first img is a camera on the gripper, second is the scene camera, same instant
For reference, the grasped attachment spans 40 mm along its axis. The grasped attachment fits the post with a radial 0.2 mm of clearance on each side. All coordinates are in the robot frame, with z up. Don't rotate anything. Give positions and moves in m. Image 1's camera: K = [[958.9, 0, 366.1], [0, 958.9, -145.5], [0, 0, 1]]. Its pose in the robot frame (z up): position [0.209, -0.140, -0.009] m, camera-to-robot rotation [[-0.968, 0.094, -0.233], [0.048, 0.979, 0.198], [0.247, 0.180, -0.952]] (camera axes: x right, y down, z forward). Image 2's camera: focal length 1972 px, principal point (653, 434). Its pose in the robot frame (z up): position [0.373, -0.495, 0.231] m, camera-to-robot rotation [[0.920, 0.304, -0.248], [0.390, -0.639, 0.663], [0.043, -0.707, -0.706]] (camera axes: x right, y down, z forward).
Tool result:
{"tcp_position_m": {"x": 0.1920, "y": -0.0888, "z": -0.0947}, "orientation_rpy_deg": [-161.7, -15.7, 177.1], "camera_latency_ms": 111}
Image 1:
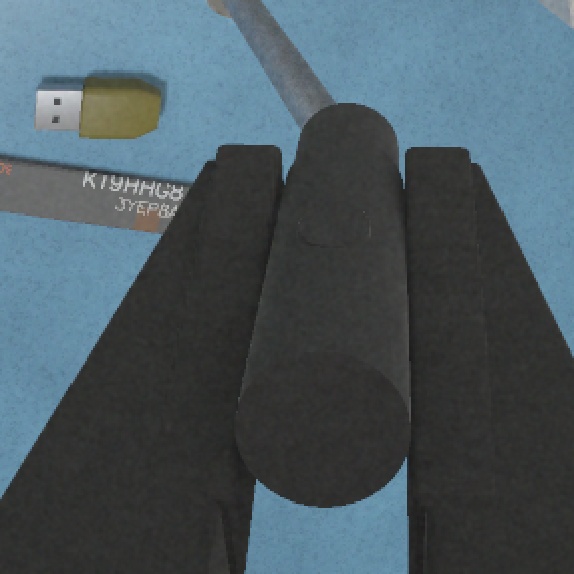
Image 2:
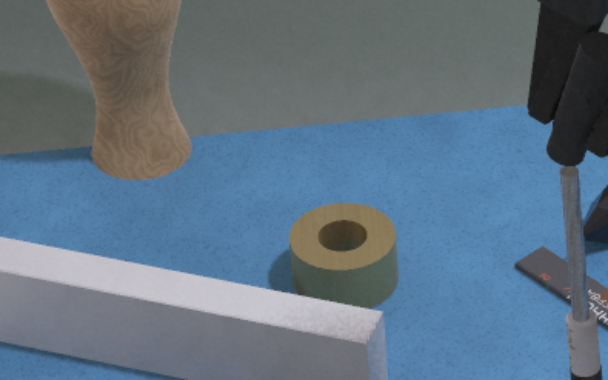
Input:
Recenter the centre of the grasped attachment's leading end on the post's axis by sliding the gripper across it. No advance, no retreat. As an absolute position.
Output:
{"x": 0.1920, "y": -0.0874, "z": -0.0947}
